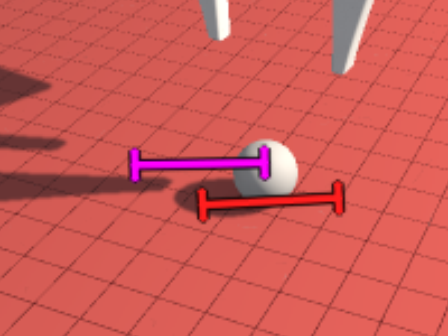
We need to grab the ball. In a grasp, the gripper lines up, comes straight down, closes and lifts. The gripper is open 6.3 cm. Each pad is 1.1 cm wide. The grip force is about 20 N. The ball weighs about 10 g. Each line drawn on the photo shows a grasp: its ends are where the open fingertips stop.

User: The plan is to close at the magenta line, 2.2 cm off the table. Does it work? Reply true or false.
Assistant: false
